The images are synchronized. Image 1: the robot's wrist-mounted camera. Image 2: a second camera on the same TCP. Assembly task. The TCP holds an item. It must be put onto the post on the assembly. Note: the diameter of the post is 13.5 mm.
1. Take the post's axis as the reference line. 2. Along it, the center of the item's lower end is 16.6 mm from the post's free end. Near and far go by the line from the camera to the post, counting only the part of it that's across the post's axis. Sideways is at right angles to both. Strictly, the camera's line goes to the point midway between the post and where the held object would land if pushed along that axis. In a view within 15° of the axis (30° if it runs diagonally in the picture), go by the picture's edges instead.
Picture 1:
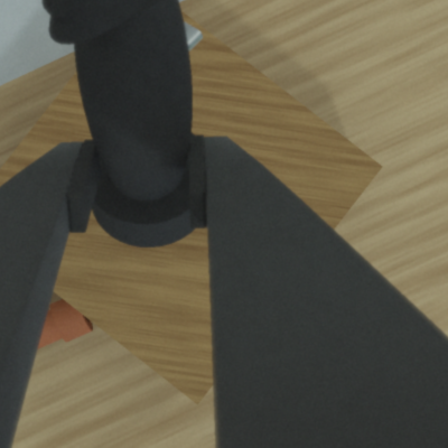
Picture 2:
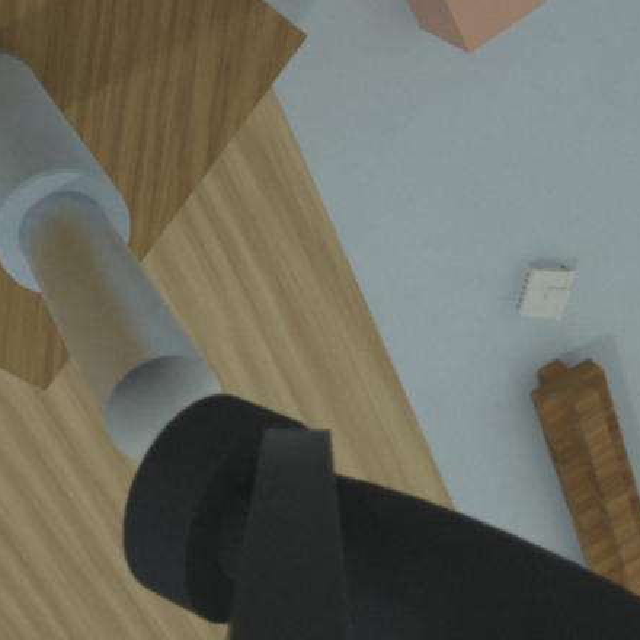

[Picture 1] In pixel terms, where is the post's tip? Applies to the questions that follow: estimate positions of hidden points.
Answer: (154, 187)

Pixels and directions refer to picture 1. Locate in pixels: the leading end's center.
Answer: (150, 195)

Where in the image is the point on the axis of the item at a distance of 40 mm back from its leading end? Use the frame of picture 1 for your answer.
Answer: (130, 45)

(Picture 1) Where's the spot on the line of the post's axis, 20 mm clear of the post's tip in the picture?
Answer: (149, 185)

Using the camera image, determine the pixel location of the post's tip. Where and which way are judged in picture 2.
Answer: (165, 409)

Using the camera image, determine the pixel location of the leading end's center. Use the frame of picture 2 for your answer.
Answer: (195, 492)

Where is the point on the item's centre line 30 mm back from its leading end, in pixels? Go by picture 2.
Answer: (451, 611)

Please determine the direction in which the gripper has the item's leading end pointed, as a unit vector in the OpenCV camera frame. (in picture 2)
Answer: [-0.79, -0.26, 0.55]

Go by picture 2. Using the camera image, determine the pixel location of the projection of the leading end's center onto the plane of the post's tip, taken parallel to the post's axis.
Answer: (151, 412)

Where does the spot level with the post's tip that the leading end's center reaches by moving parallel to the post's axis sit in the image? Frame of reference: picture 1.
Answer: (154, 195)

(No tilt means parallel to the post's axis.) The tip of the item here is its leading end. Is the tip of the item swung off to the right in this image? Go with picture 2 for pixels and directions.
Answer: No.

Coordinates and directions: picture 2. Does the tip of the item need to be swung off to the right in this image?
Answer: Yes.

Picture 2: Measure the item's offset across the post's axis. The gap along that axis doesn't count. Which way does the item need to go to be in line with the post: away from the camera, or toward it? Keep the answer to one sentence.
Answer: It needs to go away from the camera.

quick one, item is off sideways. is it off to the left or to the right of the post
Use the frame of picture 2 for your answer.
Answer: to the left

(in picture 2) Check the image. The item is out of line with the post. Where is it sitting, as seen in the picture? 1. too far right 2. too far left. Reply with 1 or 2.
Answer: 2

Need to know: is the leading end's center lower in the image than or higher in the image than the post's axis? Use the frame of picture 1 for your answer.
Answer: lower

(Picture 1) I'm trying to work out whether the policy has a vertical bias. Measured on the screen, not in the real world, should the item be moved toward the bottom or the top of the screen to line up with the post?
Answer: Top
